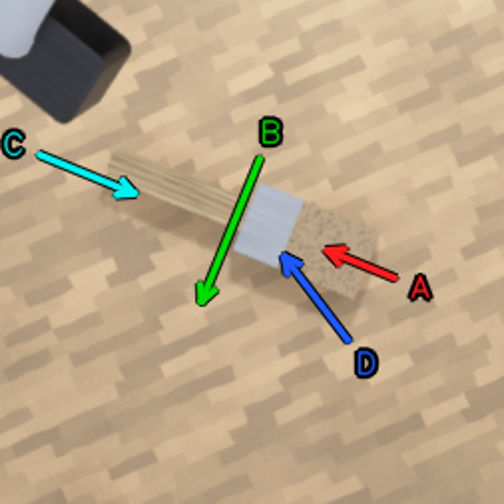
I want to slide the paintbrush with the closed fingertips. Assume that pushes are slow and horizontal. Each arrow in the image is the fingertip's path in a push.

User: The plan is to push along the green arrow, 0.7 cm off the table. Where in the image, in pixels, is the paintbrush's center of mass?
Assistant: (256, 220)

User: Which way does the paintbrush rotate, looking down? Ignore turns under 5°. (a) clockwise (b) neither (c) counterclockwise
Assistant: c
